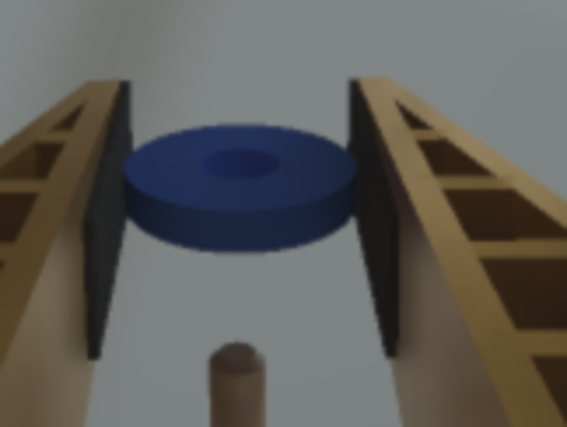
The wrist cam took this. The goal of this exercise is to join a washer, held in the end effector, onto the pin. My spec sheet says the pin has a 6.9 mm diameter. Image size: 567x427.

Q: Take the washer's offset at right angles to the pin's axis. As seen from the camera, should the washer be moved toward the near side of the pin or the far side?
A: far
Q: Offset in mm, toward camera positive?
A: 1.4 mm
